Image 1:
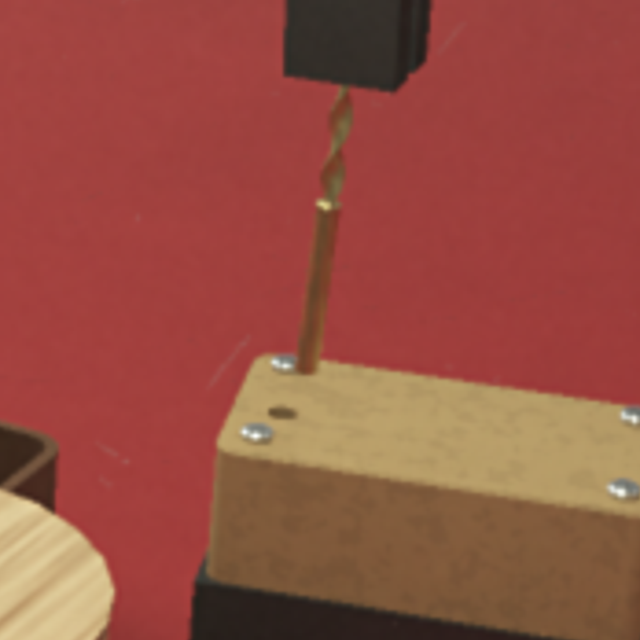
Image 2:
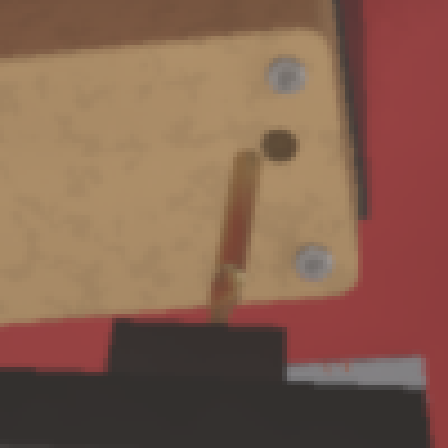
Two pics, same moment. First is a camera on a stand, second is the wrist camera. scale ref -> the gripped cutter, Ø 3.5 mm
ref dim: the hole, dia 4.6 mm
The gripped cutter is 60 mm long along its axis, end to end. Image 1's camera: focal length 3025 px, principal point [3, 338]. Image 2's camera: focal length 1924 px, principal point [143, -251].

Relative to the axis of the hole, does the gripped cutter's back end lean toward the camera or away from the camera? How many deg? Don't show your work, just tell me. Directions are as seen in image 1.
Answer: 0 degrees
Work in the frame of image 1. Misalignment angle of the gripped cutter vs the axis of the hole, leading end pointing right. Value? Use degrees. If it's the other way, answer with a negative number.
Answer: -2
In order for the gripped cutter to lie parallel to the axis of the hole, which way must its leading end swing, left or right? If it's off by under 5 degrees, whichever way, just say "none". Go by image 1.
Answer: none
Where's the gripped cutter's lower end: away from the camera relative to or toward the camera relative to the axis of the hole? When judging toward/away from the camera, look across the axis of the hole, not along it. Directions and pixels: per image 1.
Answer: Toward
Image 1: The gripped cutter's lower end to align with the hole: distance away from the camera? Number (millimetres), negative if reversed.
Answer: 2.9
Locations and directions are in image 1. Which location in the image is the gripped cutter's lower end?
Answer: [305, 371]
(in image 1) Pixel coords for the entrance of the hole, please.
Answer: [282, 413]
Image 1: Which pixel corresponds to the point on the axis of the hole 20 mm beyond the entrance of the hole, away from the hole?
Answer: [294, 289]
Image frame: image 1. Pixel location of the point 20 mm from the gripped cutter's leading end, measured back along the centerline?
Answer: [323, 245]
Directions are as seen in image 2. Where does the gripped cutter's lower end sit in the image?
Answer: [248, 160]
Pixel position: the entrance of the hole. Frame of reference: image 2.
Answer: [279, 145]
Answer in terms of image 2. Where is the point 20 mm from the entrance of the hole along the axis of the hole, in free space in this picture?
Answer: [274, 225]
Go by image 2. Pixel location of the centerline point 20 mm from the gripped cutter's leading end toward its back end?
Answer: [233, 247]
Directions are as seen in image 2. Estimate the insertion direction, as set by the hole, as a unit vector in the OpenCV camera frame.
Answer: [0.10, -0.25, 0.96]
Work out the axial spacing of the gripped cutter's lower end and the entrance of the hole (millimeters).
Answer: 8.4
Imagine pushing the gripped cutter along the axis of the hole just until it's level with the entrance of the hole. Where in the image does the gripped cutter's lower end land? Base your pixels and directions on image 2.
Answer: [251, 129]
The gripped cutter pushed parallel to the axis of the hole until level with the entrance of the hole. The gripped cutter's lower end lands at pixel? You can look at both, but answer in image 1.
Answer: [300, 423]
